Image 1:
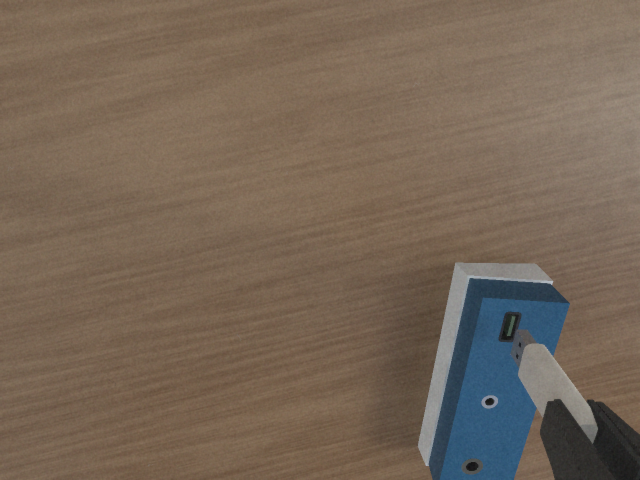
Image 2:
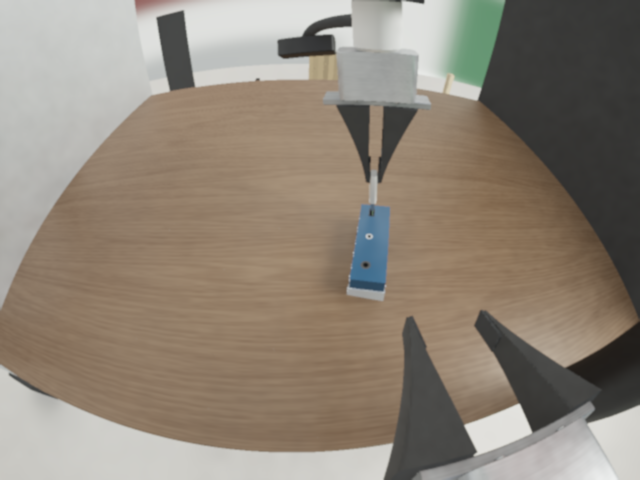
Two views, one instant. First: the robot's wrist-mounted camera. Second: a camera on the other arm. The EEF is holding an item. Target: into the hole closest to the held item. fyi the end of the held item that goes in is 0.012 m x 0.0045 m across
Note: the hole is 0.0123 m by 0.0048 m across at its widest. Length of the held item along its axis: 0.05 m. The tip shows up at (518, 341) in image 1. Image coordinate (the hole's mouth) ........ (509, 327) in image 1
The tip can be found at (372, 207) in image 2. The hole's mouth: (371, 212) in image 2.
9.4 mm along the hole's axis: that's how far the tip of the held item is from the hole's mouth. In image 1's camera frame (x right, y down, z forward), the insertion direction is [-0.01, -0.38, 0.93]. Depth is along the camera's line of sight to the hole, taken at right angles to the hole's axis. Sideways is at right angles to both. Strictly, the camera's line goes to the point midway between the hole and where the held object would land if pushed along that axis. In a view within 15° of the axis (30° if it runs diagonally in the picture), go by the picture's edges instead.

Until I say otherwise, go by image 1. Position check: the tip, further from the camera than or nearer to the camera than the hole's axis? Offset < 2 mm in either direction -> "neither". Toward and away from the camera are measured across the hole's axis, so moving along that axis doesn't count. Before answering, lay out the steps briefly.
Image 1: tip at (518, 341), hole at (509, 327)
Image 2: tip at (372, 207), hole at (371, 212)
Let g be the gap along the axis, d the offset away from image 1's camera, and s the offset to the right in image 1
s ≈ -0.5 mm
In image 1 it looks 6.4 mm out along the axis: 0.63 g + 0.78 d = 6.4
In image 2 it looks 6.2 mm out along the axis: 0.72 g - 0.53 d + 0.45 s = 6.2
Solving: g = 9.4 mm, d = 0.6 mm
=> neither
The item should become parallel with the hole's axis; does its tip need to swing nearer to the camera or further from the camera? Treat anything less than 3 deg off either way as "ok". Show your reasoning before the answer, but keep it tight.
Tip at (518, 341)
30 mm back along its center line: (553, 394)
If it were straight, that would be at (554, 393)
The difference has a component of 0.4 px further from the camera
At about 2.33 px/mm, that's 0.4 / 2.33 = 0.2 mm
Its tail end leans asin(0.2 / 30) = 0° that way
=> ok
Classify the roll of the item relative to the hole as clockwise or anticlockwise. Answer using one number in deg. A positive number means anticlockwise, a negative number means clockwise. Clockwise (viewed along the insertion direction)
3
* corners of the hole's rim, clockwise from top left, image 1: (507, 313), (519, 314), (512, 340), (500, 339)
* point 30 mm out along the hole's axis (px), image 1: (542, 373)
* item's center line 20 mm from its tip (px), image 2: (372, 194)
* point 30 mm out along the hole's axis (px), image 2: (373, 193)
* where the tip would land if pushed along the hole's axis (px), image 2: (371, 212)
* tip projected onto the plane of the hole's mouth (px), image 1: (509, 328)
